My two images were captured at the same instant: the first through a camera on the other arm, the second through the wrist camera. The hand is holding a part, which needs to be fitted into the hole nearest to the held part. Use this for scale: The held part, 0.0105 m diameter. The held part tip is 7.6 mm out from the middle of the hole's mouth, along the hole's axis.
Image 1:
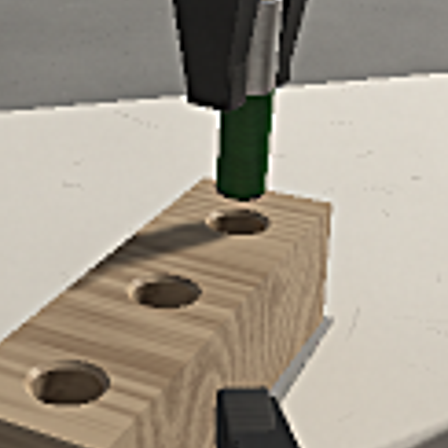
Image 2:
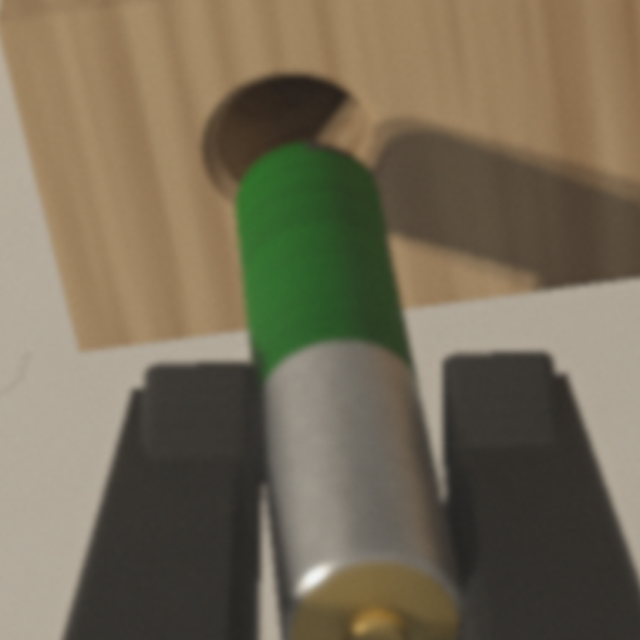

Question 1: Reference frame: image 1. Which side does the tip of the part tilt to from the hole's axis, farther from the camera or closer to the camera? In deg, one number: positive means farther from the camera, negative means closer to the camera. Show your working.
If it were straight, the part would be seen about 68° from end-on
It's seen about 62° from end-on
Its tail end leans 68 - 62 = 6° closer to the camera, so its tip points farther from the camera
Answer: +6

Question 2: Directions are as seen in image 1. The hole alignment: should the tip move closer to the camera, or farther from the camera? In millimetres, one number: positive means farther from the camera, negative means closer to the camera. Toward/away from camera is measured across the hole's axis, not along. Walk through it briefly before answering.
Image 1: tip at (240, 190), hole at (237, 221)
Image 2: tip at (307, 202), hole at (295, 148)
Let g be the gap along the axis, d the offset away from image 1's camera, and s the offset to the right in image 1
s ≈ 0.2 mm
In image 1 it looks 6.5 mm out along the axis: 0.91 g + 0.41 d = 6.5
In image 2 it looks 0.8 mm across the axis (right is positive): -0.87 d - 0.5 s = 0.8
Solving: g = 7.6 mm, d = -1.0 mm
Answer: +1.0

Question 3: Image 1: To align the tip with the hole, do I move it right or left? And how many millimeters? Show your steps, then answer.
Tip at (240, 190), hole at (237, 221)
Gap along the axis ≈ 7.6 mm
Pushed straight in, it lands at (238, 223)
Its miss has a component of 1.0 px right
Scale that way ≈ 4.75 px/mm
Offset = 1.0 / 4.75 = 0.2 mm
Answer: left, 0.2 mm
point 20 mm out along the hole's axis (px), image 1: (242, 133)
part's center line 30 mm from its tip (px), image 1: (250, 58)
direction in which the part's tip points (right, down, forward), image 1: [-0.01, 0.90, 0.43]
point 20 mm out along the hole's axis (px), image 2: (295, 322)
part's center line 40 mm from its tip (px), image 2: (366, 583)
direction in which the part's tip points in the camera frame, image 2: [-0.10, -0.39, 0.92]
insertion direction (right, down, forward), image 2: [-0.02, -0.46, 0.89]
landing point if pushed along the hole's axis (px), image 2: (306, 140)
